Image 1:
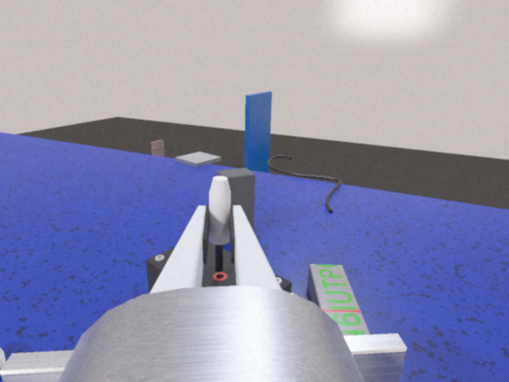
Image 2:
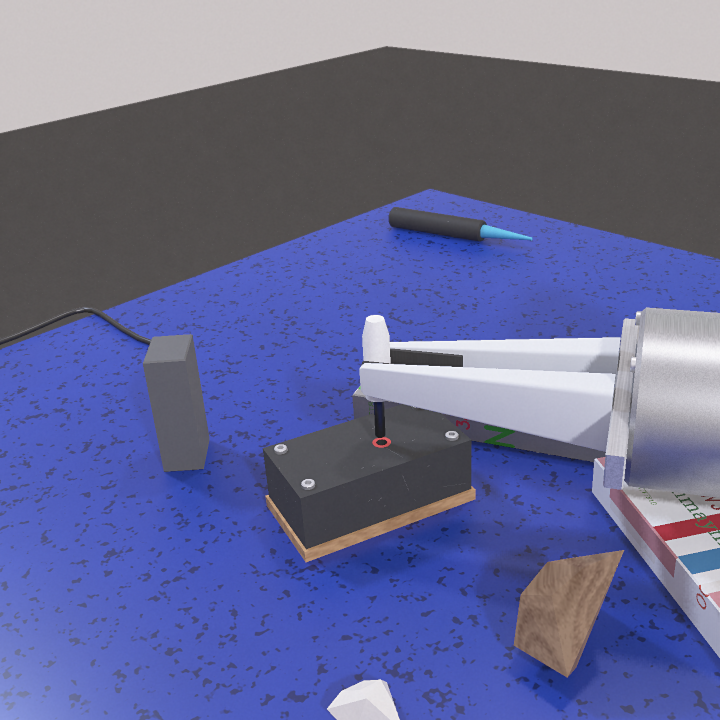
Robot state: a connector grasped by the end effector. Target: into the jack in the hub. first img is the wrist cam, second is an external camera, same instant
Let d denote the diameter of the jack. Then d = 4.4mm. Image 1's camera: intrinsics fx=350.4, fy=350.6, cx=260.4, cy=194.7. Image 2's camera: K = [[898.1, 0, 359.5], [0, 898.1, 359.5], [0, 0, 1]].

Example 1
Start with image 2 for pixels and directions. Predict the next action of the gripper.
It's lined up and straight, so push it straight in.
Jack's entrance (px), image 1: (220, 276)
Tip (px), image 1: (218, 270)
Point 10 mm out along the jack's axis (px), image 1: (219, 259)
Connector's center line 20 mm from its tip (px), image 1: (219, 236)
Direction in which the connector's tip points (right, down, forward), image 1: [-0.05, 0.93, 0.36]
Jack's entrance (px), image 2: (381, 442)
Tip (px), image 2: (380, 436)
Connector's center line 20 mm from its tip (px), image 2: (378, 391)
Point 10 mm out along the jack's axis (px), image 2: (380, 420)
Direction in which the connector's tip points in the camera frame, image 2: [0.05, 0.89, 0.45]
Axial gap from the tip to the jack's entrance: 3 mm
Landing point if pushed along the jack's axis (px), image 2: (380, 443)
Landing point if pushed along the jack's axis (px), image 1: (219, 276)
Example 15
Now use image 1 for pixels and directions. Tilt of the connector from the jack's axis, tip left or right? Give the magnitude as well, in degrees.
1° left
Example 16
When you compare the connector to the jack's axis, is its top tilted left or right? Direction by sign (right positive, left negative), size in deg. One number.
+1
